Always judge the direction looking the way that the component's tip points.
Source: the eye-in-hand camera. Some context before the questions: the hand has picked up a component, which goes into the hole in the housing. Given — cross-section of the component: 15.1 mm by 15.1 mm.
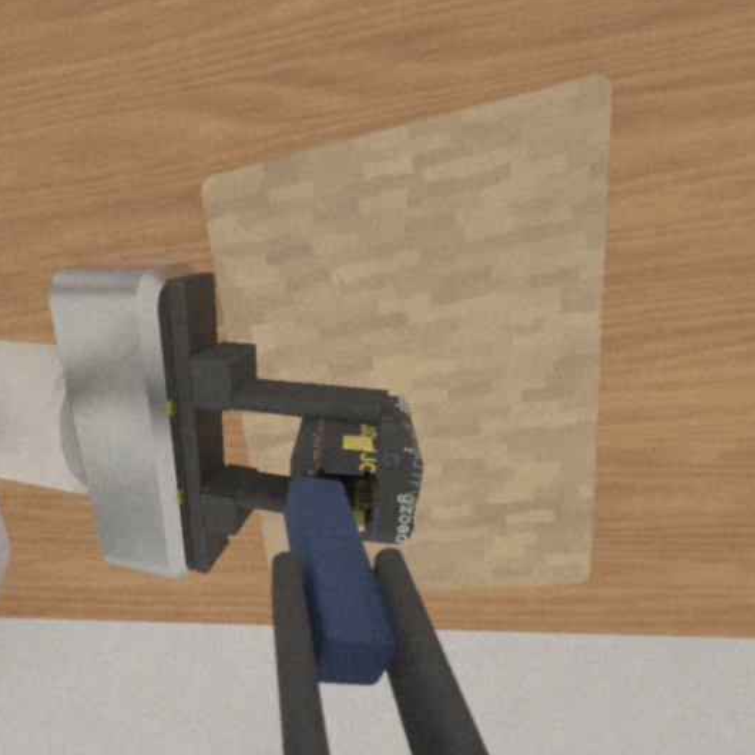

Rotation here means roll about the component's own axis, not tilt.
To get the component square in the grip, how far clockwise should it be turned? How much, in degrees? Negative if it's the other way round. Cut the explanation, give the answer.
-12.1

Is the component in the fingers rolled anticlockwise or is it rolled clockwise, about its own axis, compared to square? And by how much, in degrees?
clockwise, 12.1°
